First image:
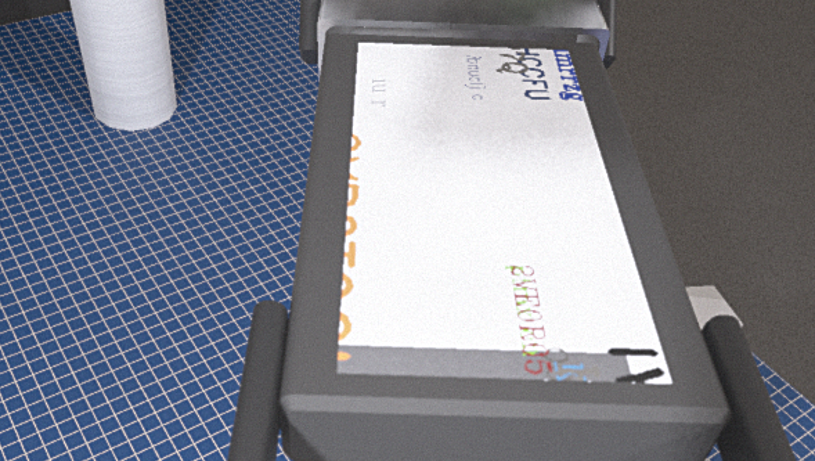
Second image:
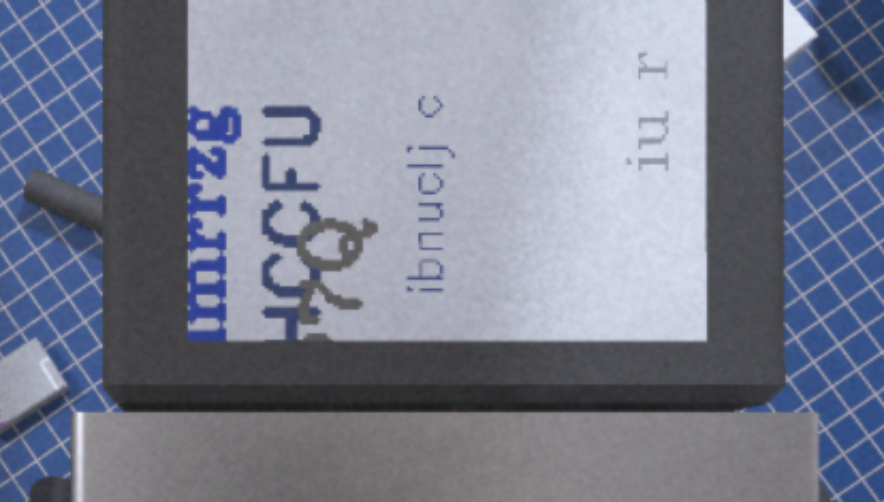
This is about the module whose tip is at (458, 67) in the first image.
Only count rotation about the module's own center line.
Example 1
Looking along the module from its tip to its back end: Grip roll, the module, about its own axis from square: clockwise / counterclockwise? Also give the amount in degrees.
0°
